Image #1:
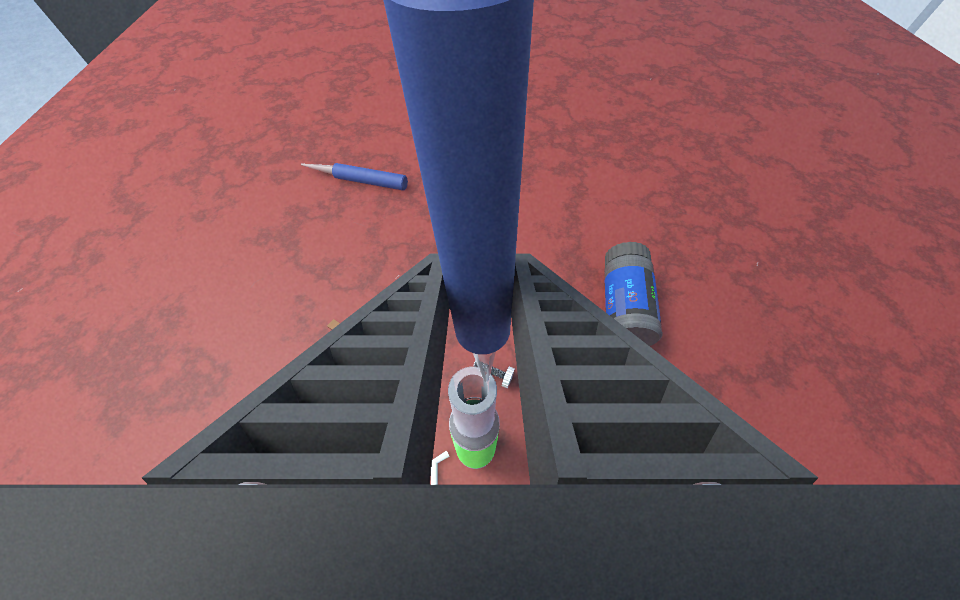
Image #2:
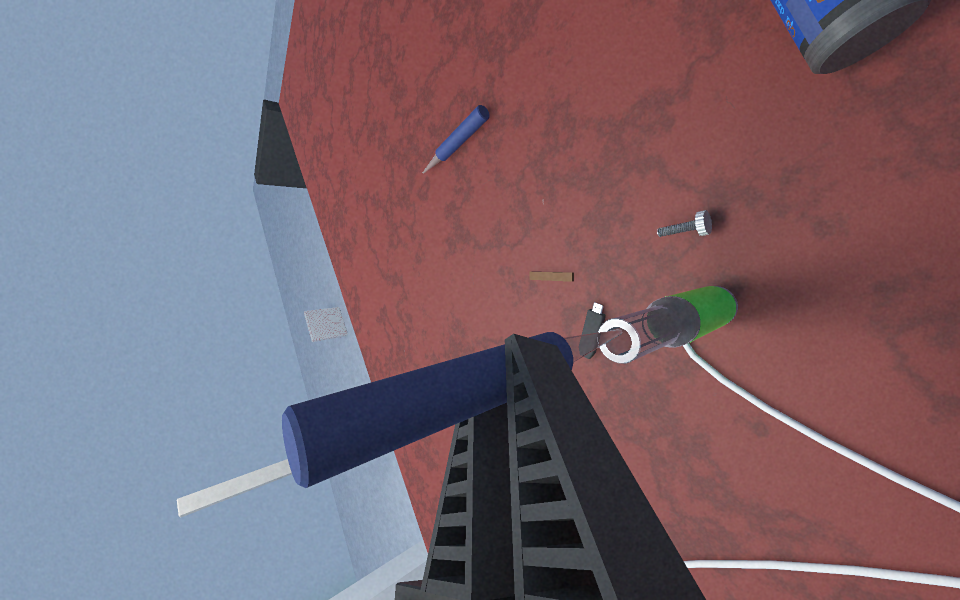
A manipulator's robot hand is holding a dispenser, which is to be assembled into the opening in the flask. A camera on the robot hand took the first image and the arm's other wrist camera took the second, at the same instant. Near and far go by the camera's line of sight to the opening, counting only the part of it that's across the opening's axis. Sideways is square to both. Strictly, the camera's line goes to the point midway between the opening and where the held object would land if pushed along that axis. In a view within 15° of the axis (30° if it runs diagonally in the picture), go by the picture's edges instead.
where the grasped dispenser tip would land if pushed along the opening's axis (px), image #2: x=624, y=330
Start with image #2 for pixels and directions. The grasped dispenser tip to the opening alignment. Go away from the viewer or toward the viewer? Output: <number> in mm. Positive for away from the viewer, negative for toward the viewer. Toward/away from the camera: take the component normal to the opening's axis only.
+4.7
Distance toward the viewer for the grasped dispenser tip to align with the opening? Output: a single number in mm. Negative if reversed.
-4.7
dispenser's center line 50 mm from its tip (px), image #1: x=481, y=309
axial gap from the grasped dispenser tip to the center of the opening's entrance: 3.8 mm
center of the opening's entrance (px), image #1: x=472, y=389
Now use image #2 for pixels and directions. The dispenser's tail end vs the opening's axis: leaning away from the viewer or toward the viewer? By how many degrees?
away, 2°
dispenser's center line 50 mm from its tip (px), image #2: x=530, y=363
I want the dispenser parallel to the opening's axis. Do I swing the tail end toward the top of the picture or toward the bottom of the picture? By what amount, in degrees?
0°
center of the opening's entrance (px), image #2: x=617, y=341
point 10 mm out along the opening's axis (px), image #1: x=472, y=379
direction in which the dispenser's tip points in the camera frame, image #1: [0.04, 0.53, 0.85]
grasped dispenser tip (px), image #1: x=486, y=379
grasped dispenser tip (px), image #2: x=620, y=331
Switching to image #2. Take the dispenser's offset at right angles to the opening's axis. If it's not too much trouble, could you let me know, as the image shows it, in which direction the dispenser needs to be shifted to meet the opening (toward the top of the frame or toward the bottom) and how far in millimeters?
Toward the bottom of the frame, 3.0 mm
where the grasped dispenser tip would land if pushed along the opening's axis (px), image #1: x=486, y=382
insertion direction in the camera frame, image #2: [0.75, -0.11, 0.65]
